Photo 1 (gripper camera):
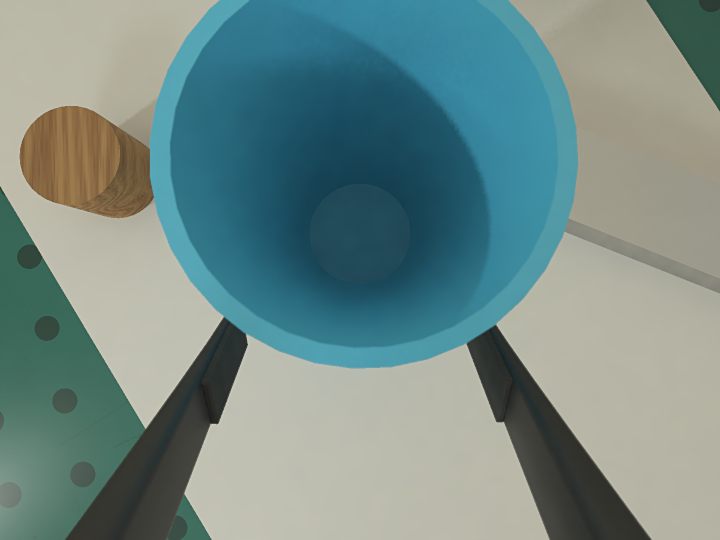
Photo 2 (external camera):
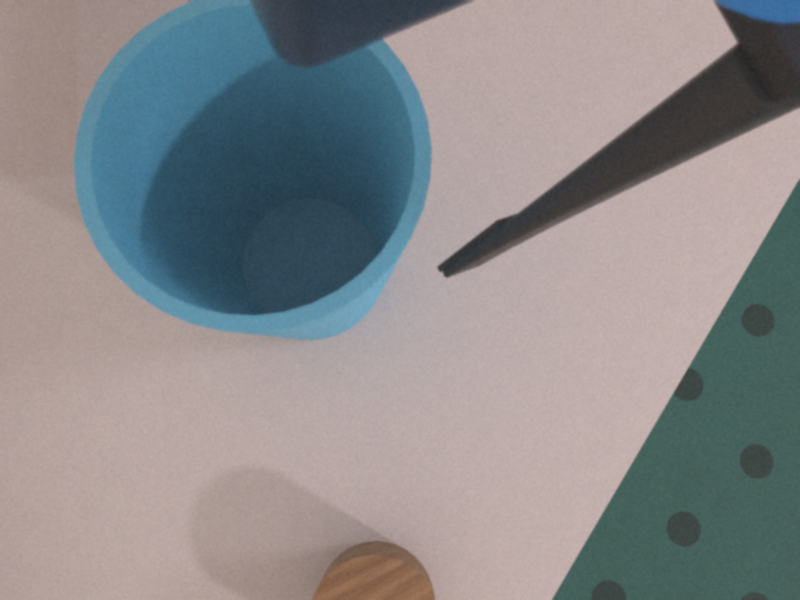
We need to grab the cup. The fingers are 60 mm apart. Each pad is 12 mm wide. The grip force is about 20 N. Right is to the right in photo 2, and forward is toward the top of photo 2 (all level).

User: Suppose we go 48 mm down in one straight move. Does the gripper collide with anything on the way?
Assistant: No.
